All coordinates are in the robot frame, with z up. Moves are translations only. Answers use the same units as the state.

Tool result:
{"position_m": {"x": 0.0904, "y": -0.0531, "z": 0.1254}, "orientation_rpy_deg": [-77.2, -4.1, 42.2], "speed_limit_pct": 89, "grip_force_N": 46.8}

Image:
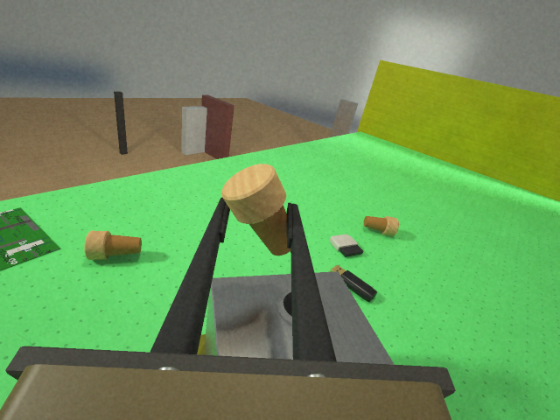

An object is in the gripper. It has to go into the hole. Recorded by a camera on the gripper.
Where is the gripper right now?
{"x": 0.0904, "y": -0.0531, "z": 0.1254}

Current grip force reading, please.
46.8 N
